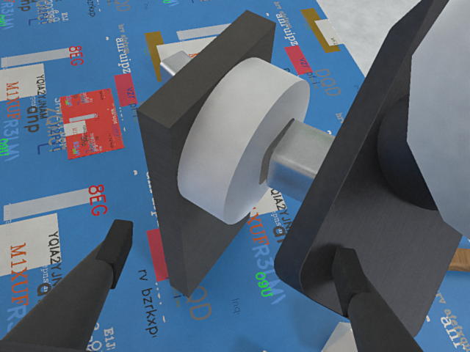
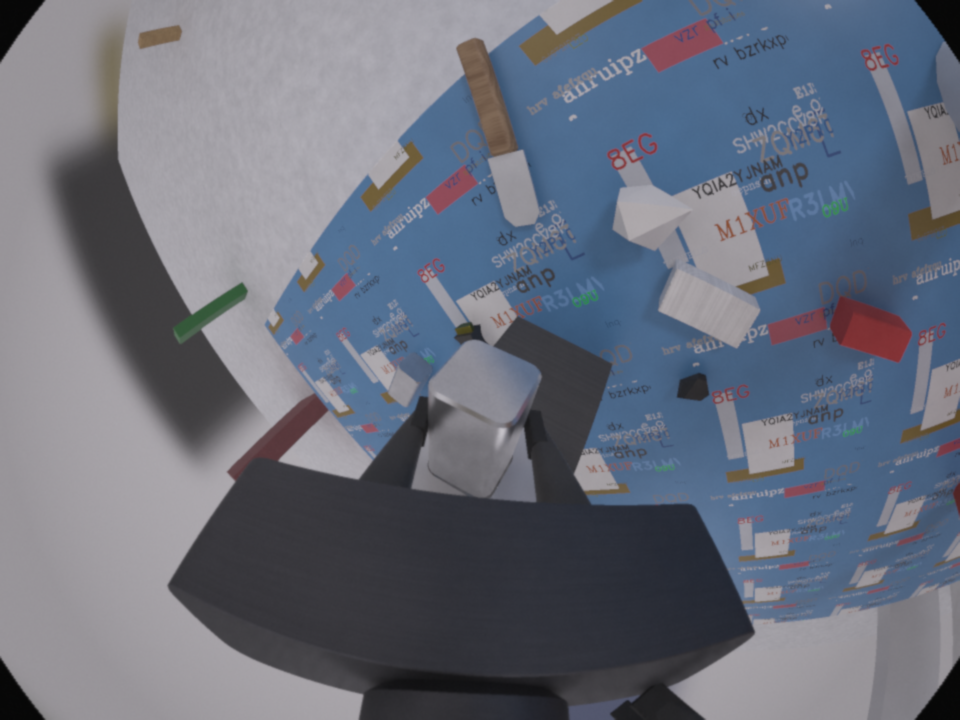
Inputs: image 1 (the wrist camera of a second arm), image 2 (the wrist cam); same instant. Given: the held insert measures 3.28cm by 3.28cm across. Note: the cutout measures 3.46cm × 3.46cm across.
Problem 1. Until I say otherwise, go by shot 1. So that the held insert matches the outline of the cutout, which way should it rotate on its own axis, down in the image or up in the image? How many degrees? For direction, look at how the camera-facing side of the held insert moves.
0.0°
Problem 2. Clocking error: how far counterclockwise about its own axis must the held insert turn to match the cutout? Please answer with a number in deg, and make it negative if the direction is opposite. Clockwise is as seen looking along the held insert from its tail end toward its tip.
0.0
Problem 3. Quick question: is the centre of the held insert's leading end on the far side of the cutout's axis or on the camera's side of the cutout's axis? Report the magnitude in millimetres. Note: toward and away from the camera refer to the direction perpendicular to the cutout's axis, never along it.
Camera's side, 1 mm
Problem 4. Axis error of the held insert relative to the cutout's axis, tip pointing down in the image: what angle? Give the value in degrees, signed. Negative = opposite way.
3.9
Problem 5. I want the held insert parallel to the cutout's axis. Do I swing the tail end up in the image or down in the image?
Down
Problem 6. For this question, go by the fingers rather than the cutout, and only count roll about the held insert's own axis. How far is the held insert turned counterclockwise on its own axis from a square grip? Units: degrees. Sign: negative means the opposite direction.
-24.2
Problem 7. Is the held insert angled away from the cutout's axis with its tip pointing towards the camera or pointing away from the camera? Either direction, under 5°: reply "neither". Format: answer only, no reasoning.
neither
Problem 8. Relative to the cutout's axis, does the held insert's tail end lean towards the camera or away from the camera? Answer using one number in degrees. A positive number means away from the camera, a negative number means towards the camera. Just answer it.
1.3
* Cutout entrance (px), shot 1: (276, 151)
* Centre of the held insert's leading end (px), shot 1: (279, 152)
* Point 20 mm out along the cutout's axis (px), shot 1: (307, 168)
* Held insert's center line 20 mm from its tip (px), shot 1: (311, 167)
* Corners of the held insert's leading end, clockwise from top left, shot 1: (294, 117), (288, 151), (265, 186), (269, 154)
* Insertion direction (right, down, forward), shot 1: [-0.83, -0.48, 0.29]
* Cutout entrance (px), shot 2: (471, 460)
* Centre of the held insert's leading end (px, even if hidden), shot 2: (471, 459)
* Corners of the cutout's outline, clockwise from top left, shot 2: (458, 419), (517, 451), (486, 506), (421, 468)
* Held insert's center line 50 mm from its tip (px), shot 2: (484, 394)
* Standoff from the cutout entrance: 2 mm
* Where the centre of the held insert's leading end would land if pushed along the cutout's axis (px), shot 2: (470, 461)
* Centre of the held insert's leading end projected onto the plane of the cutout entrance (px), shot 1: (276, 151)
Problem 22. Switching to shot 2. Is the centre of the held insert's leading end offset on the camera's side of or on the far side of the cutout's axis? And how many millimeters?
Camera's side, 1 mm
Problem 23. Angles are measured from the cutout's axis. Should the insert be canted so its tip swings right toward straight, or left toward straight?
Left
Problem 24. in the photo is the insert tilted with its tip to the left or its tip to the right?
right
